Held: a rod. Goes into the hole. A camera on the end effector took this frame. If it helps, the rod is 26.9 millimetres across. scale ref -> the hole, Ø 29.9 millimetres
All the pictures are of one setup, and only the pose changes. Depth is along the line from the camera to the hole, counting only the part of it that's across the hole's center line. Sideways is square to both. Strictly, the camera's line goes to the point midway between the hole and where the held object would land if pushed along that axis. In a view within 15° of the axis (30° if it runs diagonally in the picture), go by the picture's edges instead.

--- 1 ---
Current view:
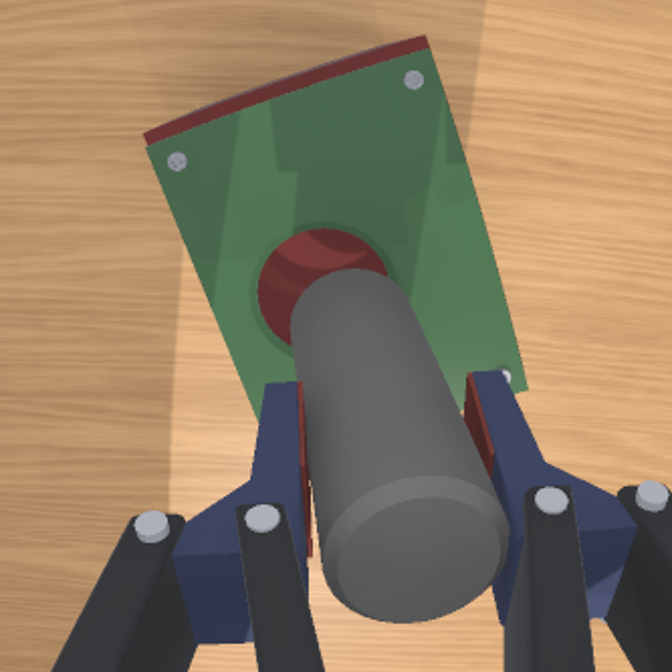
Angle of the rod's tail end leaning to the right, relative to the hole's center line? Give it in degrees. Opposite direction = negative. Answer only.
3

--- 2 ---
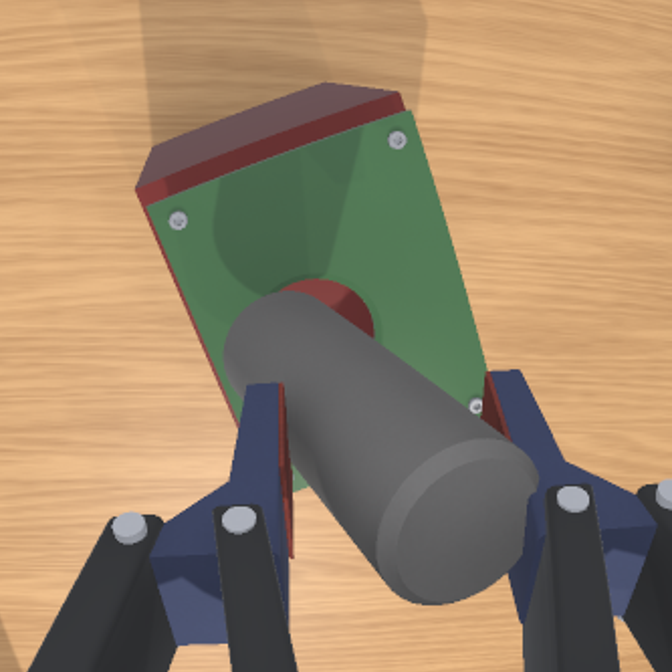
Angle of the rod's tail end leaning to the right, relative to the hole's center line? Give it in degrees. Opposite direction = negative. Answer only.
12

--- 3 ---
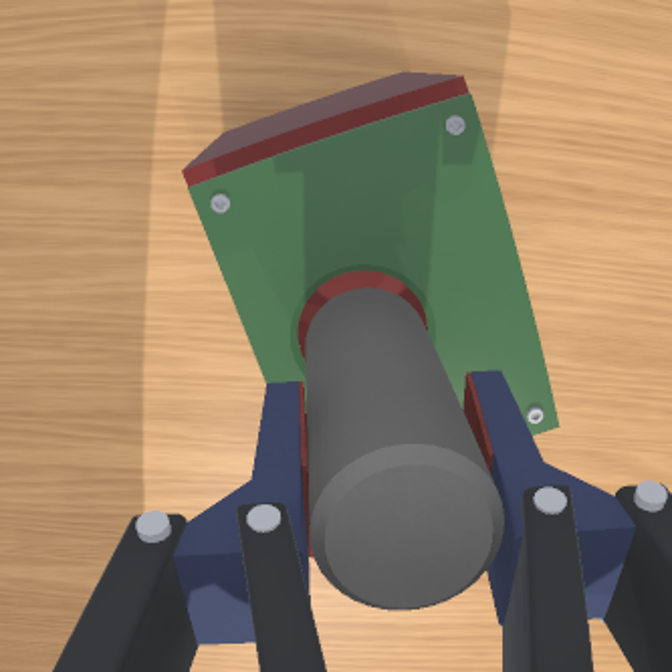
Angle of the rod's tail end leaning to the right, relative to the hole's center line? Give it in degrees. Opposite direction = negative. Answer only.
0
